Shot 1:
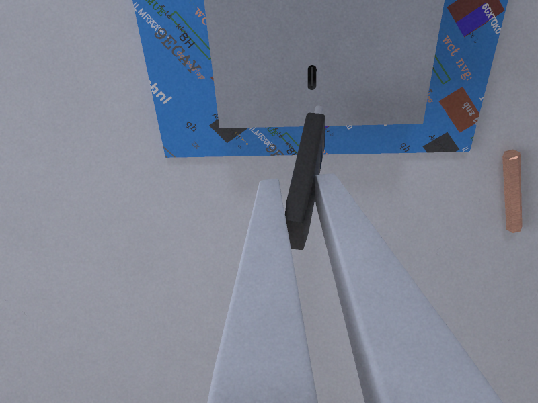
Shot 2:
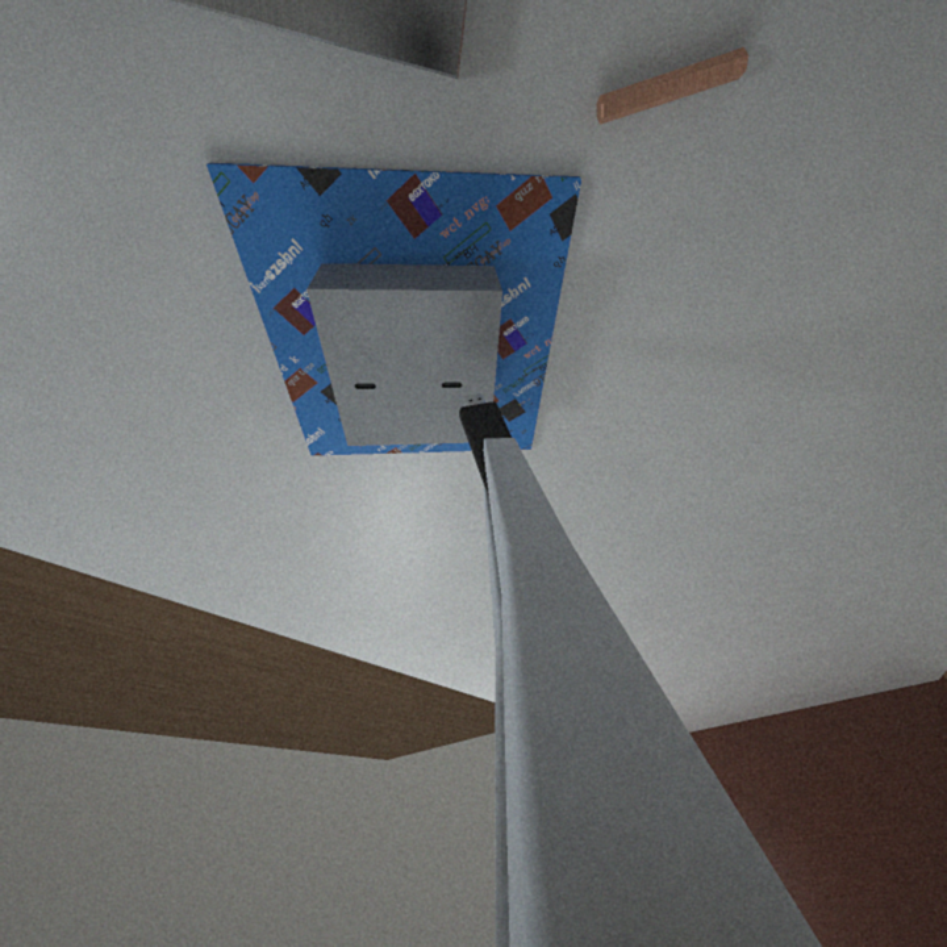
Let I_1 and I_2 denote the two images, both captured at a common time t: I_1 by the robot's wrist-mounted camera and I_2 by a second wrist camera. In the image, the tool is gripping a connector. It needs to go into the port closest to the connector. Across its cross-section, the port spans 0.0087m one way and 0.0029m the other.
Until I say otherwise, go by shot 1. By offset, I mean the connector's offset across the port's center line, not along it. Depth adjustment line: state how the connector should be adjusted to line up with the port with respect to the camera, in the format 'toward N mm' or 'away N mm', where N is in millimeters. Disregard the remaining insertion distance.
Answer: toward 7.9 mm
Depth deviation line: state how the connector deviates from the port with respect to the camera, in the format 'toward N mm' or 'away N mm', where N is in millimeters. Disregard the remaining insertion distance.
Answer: away 7.9 mm
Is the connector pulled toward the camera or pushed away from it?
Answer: pushed
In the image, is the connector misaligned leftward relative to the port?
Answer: No
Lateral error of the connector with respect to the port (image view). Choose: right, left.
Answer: Right
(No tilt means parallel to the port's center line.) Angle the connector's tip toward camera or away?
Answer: away
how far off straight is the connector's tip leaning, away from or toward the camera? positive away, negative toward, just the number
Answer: -11°
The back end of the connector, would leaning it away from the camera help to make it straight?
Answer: No
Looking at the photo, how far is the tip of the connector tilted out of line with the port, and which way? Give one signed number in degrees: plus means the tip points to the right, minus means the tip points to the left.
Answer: 12°
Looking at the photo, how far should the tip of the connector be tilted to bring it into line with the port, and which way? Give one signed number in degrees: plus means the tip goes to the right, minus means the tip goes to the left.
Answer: -12°
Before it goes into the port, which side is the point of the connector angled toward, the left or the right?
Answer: It's angled toward the right.
